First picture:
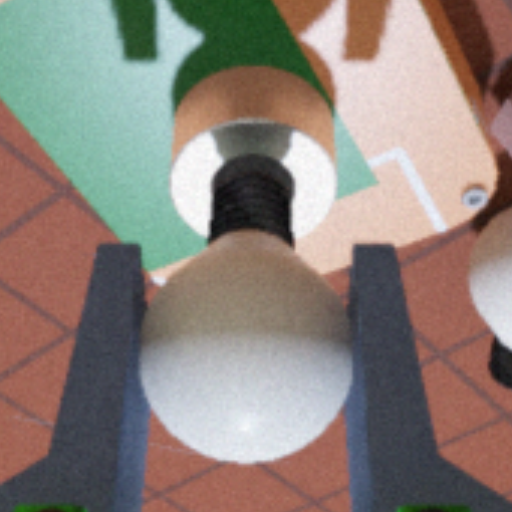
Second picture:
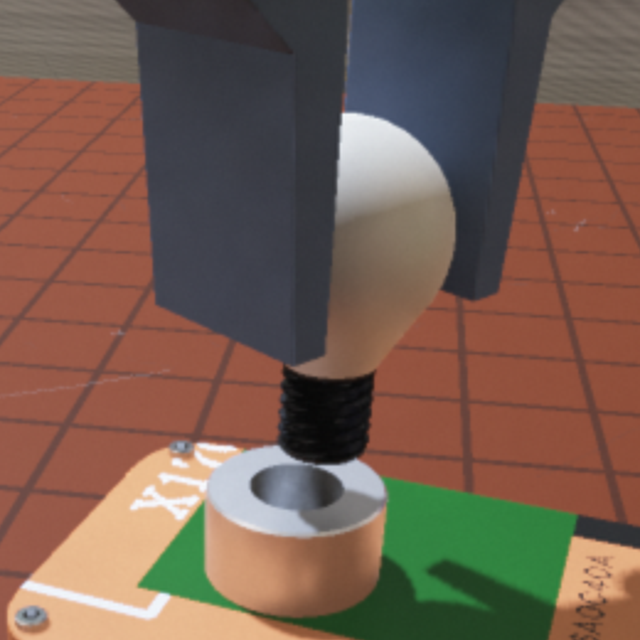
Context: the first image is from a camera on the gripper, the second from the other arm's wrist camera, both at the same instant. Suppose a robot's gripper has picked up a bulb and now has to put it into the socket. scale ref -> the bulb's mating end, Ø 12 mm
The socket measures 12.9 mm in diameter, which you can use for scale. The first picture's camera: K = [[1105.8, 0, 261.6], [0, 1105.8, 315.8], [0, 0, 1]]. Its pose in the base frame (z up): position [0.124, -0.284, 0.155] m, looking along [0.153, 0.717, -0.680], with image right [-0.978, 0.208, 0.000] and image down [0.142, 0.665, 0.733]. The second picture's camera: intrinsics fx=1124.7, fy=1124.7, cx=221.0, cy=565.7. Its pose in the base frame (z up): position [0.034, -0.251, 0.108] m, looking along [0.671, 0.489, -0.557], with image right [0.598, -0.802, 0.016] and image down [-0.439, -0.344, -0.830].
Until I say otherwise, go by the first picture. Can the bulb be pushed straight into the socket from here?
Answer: Not yet. Move the bulb 4.1 mm to the far side. Then slide it straight in.

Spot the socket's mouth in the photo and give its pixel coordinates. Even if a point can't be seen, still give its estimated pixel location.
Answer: (253, 188)

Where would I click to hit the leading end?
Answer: (252, 202)

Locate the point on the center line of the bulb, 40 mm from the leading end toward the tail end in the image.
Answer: (243, 436)

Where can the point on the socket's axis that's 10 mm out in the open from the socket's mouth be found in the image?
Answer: (252, 235)

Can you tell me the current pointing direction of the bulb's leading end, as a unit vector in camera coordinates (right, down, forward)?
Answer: [0.02, -0.74, 0.68]

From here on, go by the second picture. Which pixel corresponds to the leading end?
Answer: (322, 446)

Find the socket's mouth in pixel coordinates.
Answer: (296, 486)

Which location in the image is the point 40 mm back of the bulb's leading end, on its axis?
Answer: (349, 120)

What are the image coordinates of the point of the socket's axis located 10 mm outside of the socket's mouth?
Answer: (300, 419)

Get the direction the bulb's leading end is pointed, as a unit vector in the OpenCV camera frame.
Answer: [-0.03, 0.84, 0.54]

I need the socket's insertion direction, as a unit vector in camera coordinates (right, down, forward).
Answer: [-0.02, 0.83, 0.56]

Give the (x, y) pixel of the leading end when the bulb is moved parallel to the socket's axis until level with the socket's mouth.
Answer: (318, 497)

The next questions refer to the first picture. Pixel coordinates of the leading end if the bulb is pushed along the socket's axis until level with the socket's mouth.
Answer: (252, 166)
